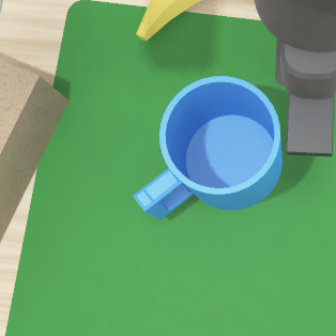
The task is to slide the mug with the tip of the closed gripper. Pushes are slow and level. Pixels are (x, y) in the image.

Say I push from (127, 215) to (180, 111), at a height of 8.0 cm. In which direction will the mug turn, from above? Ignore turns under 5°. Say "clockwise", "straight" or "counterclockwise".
clockwise
